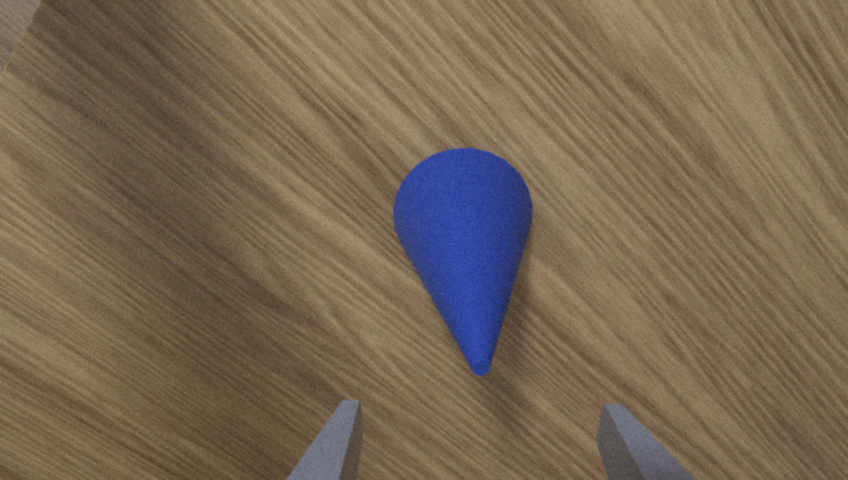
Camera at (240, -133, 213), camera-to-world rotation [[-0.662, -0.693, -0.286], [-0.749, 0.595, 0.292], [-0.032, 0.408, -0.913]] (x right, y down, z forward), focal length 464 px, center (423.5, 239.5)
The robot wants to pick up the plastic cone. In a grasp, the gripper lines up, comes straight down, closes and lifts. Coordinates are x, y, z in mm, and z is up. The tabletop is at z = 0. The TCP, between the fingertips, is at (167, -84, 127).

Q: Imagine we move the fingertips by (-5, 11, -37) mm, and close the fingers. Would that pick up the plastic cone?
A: No.
